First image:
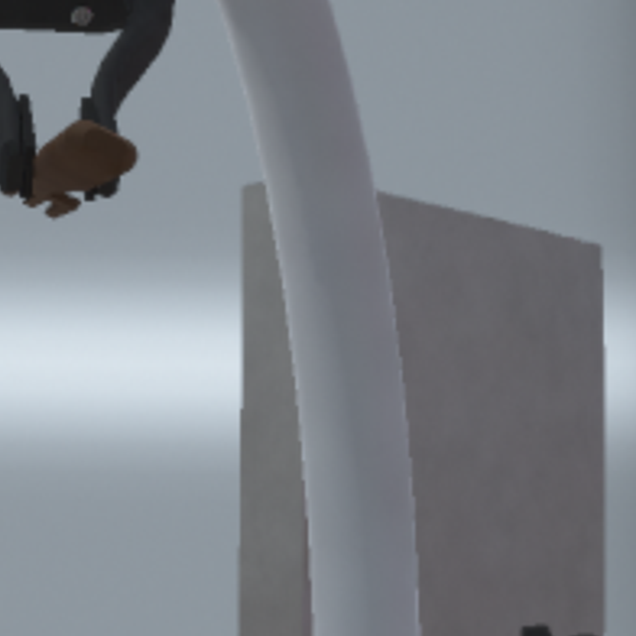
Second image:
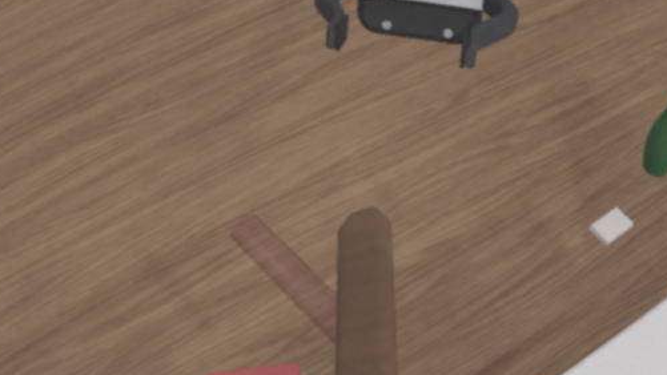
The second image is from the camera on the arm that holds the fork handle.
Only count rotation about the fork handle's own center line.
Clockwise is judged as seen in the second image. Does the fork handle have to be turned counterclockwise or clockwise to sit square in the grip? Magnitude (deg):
23.6° clockwise
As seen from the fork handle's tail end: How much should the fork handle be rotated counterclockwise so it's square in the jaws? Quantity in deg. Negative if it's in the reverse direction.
-23.6
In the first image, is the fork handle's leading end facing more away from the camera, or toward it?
Toward
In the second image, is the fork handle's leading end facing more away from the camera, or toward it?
Away
